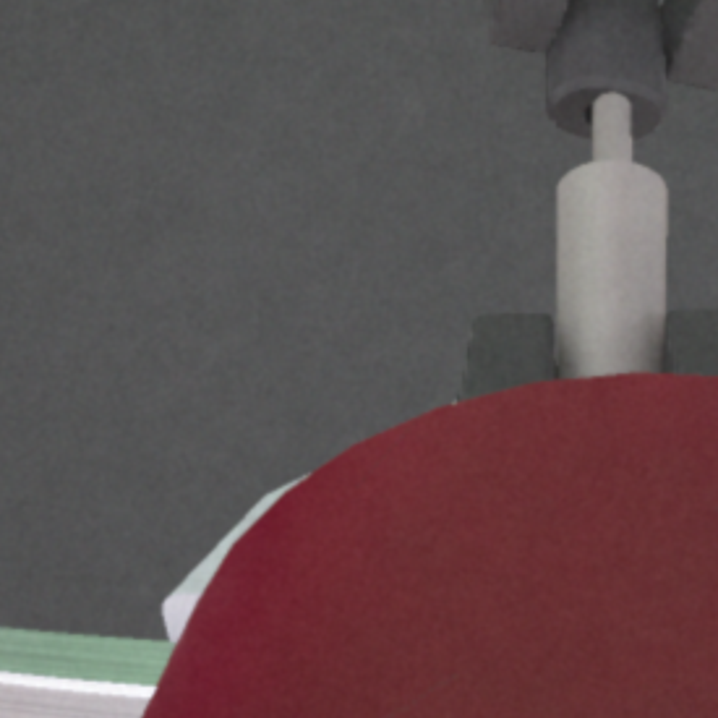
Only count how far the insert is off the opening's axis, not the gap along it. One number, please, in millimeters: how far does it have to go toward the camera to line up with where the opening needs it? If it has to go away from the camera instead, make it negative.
-2.8 mm

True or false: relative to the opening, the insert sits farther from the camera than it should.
False

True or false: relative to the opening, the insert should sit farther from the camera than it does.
True

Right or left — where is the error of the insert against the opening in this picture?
Right

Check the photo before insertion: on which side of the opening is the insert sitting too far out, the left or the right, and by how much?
The right, 1.2 mm

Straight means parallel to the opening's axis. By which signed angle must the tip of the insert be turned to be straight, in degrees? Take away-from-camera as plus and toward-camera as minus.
-3°

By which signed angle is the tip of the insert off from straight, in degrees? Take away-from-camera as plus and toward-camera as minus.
+3°
